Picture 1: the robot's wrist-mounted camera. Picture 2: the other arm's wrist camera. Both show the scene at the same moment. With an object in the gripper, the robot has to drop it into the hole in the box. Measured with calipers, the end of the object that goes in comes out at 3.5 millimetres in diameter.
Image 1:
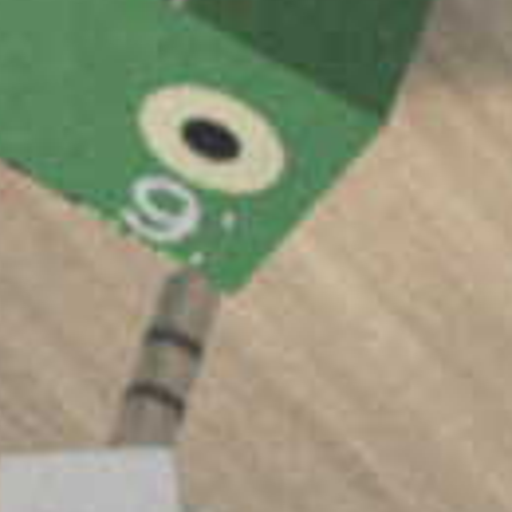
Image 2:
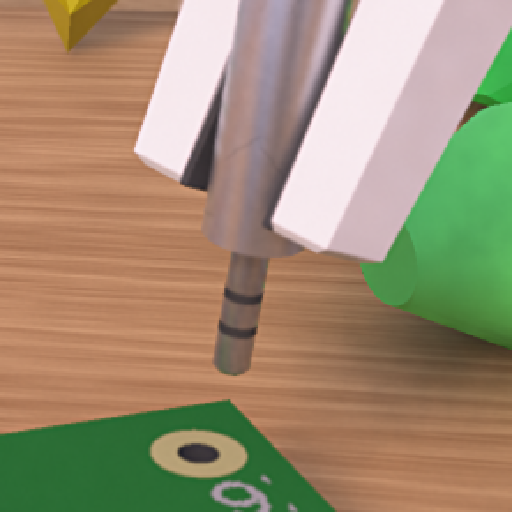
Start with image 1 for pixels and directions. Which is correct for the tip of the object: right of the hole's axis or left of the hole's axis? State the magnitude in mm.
2.5 mm right
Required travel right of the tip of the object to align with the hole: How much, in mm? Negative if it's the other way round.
-2.5
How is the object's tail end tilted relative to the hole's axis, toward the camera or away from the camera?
away
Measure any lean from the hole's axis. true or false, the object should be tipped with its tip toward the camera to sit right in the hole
false
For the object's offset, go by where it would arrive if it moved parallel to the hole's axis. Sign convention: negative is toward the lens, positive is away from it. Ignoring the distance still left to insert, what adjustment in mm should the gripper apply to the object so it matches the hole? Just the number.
-0.8
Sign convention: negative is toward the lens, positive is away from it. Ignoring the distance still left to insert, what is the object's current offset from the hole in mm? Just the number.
0.8
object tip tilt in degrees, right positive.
-5
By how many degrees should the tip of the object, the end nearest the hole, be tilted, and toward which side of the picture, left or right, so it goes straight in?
5° to the right
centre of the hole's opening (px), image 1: [211, 139]
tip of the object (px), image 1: [194, 281]
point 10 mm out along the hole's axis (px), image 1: [151, 269]
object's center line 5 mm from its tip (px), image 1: [170, 356]
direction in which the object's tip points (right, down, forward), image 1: [0.31, -0.70, 0.64]
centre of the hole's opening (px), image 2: [198, 453]
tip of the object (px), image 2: [230, 369]
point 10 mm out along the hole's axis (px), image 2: [202, 360]
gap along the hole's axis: 8.9 mm
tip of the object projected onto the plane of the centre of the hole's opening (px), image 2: [225, 451]
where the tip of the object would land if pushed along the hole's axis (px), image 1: [245, 165]
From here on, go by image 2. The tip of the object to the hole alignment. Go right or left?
left
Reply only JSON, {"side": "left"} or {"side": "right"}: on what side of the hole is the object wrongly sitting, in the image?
{"side": "right"}
